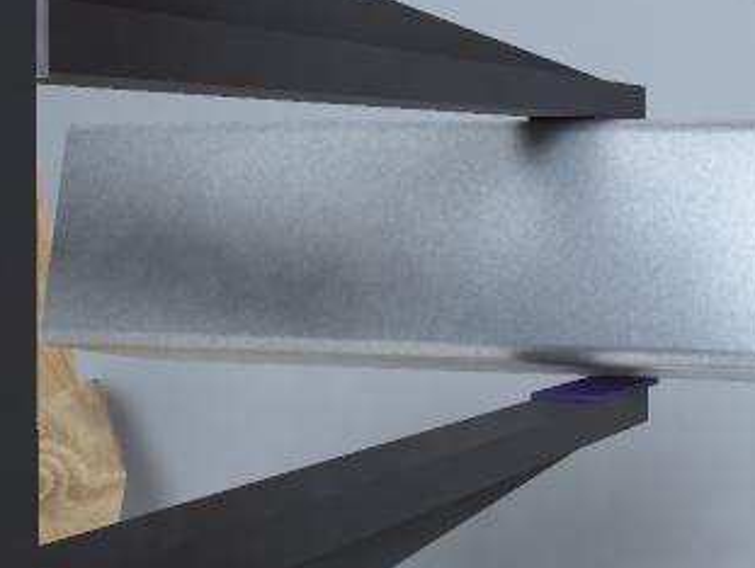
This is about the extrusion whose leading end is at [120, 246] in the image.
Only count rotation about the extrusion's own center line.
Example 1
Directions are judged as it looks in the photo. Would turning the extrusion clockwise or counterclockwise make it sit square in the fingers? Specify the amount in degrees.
11 deg counterclockwise
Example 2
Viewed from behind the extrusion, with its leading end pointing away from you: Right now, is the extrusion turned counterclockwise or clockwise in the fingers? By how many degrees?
11 deg clockwise
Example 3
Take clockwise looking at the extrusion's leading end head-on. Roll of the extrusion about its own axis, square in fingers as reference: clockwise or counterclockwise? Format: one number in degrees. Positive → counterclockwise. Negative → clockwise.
11
